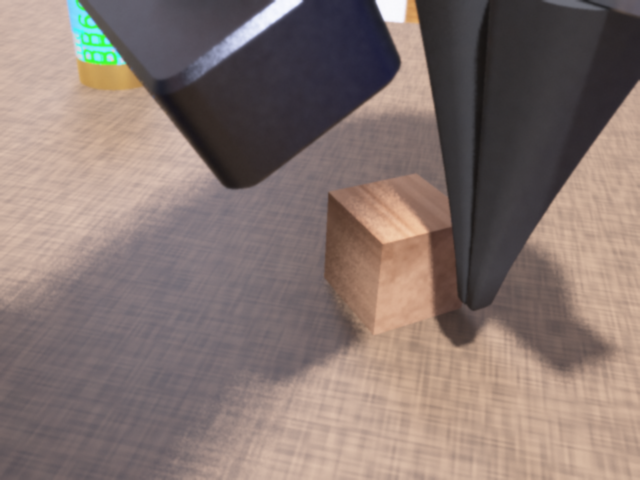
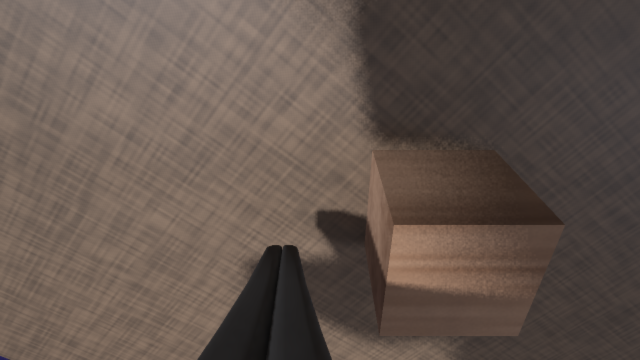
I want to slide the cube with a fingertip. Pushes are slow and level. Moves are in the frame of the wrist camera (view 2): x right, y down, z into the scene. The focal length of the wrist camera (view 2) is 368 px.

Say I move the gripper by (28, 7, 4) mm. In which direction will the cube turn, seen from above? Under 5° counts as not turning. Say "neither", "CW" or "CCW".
CCW

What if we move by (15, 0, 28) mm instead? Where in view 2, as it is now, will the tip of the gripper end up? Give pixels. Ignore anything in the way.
(336, 236)

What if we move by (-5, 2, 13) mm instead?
(268, 252)
